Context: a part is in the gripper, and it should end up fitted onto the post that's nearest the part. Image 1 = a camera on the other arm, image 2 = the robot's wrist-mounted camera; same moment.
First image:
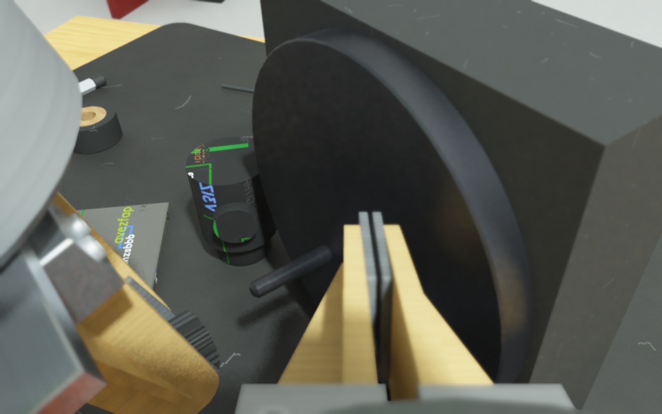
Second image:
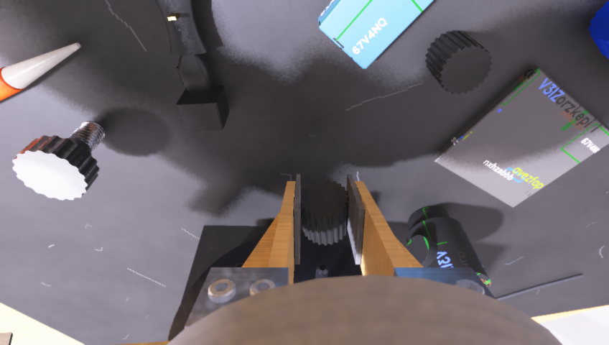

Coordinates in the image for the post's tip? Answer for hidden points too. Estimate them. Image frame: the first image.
x=251, y=291
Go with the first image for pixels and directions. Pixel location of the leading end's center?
x=201, y=339
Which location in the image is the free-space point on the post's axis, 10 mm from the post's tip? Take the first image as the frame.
x=223, y=306
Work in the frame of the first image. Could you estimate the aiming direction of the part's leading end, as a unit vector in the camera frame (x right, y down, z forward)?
[0.73, -0.41, 0.54]
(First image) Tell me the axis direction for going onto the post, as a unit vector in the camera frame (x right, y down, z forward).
[0.81, -0.40, 0.43]
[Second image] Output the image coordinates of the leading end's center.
x=325, y=225
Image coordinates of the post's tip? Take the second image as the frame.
x=322, y=267
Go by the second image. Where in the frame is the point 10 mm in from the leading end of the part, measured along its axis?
x=324, y=212
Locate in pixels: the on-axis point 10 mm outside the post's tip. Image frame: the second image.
x=324, y=255
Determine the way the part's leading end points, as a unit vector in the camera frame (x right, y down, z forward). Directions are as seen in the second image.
[0.08, 0.72, 0.69]
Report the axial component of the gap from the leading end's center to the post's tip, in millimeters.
19.2
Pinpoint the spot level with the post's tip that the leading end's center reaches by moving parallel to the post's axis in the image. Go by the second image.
x=321, y=251
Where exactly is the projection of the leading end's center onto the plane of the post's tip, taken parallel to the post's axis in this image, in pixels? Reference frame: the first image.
x=254, y=310
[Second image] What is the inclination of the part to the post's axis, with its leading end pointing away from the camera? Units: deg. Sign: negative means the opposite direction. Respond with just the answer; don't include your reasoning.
+5
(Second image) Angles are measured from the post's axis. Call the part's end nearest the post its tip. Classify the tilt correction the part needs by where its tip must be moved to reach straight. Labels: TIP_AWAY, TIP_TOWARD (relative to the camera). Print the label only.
TIP_TOWARD
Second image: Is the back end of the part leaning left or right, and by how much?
Left, 7°
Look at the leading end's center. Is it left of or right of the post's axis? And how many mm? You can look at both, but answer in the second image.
1.4 mm left
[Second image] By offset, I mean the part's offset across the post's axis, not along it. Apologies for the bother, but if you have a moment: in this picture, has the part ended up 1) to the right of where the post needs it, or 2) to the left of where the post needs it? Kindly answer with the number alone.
2
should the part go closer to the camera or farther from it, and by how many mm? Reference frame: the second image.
closer to the camera, 9.3 mm
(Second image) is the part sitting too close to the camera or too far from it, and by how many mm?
too far from the camera, 9.3 mm
